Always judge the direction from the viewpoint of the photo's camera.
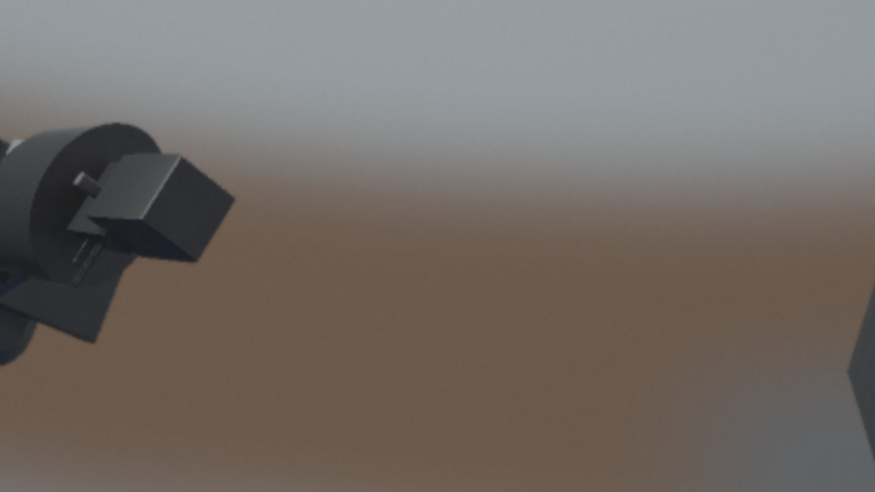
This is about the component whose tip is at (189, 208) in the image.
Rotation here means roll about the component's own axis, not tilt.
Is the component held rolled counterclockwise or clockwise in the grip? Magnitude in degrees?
clockwise, 11°
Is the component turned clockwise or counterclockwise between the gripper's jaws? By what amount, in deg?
clockwise, 11°
